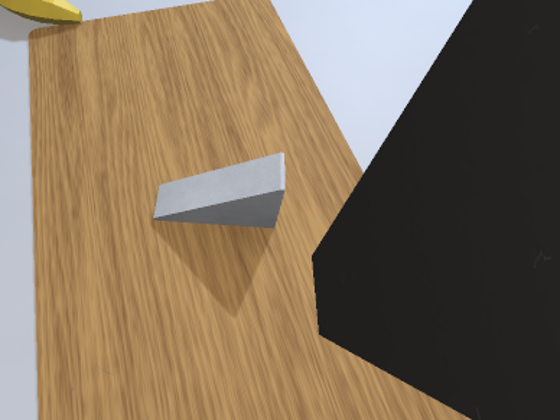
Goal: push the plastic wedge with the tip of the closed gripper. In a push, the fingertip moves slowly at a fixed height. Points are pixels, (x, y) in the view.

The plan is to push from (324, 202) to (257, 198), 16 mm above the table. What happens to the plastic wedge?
It slides along with almost no turn.
